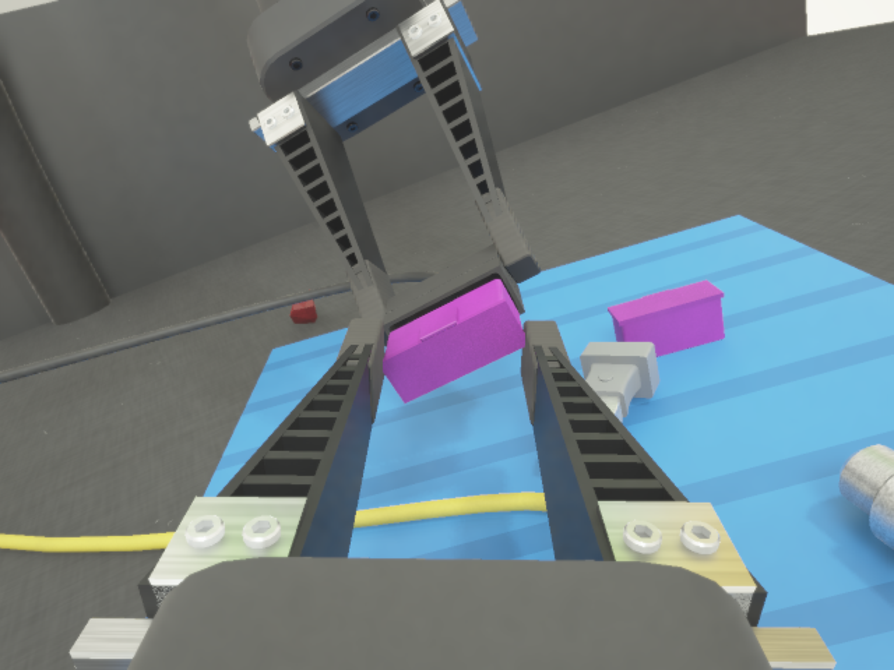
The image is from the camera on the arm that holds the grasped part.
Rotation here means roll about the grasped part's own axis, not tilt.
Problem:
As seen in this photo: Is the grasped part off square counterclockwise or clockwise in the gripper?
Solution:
counterclockwise
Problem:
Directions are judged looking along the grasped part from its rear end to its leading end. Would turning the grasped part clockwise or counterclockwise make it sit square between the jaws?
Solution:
clockwise
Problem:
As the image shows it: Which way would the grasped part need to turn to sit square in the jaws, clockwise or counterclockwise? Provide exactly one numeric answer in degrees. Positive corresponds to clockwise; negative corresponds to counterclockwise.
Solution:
29
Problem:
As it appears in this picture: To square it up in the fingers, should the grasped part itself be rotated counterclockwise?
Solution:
no
